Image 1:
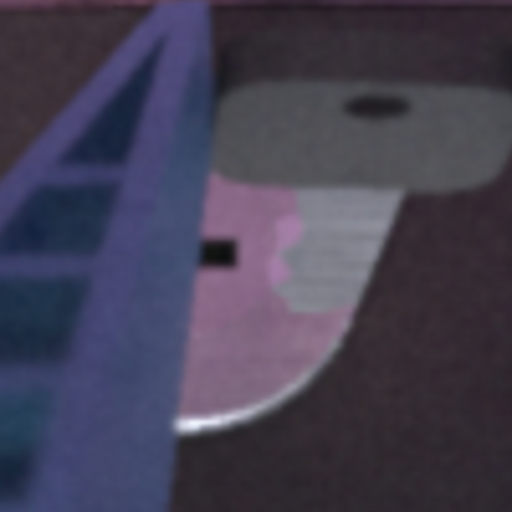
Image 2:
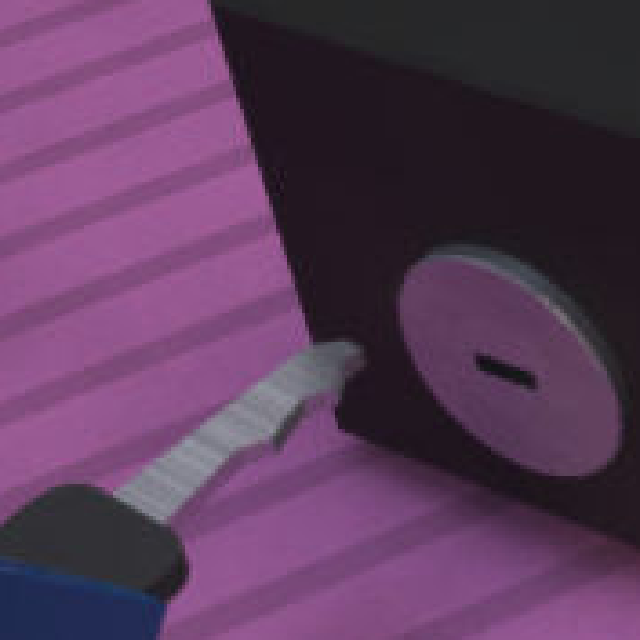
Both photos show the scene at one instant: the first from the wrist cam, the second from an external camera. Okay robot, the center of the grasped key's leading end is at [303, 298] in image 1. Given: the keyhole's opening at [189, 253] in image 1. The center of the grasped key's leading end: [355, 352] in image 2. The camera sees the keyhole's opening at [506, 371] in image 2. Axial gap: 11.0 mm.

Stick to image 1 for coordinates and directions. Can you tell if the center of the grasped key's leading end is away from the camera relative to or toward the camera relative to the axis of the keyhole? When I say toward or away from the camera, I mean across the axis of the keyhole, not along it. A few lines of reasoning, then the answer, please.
Image 1: tip at [303, 298], keyhole at [189, 253]
Image 2: tip at [355, 352], keyhole at [506, 371]
Let g be the gap along the axis, d the offset away from image 1's camera, and s the offset to the right in image 1
s ≈ 8.7 mm
In image 1 it looks -4.5 mm out along the axis: 0.33 g + 0.94 d - 0.07 s = -4.5
In image 2 it looks 9.3 mm out along the axis: 0.84 g + 0.39 d + 0.38 s = 9.3
Solving: g = 10.8 mm, d = -7.9 mm
Final answer: toward
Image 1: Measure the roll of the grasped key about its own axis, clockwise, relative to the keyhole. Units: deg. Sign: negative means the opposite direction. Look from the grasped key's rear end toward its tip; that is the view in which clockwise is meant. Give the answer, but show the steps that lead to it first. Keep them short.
Across its tip, its midline runs from [288, 298] to [318, 299]
Matched to the keyhole, that would run from [288, 298] to [318, 298]
So it's rolled about 1° clockwise
Final answer: 1
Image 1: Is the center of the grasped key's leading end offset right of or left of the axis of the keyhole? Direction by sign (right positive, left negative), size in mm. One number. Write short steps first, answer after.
Tip at [303, 298], keyhole at [189, 253]
Gap along the axis ≈ 11.0 mm
Pushed straight in, it lands at [302, 342]
Its miss has a component of 108.6 px right
Scale that way ≈ 12.53 px/mm
Offset = 108.6 / 12.53 = 8.7 mm
Final answer: 8.7
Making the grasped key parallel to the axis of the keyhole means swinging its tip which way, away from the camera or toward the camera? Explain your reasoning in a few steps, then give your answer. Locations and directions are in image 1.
If it were straight, the grasped key would be seen about 18° from end-on
It's seen about 17° from end-on
Its rear end leans 18 - 17 = 1° toward the camera, so its tip points away from the camera
Final answer: toward
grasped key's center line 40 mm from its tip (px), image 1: [368, 106]
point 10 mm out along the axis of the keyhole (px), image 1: [183, 210]
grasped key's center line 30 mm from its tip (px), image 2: [133, 524]
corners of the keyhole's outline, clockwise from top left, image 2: [473, 350], [534, 373], [539, 392], [477, 369]
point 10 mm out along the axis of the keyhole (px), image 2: [447, 429]
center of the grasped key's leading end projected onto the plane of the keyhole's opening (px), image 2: [422, 289]
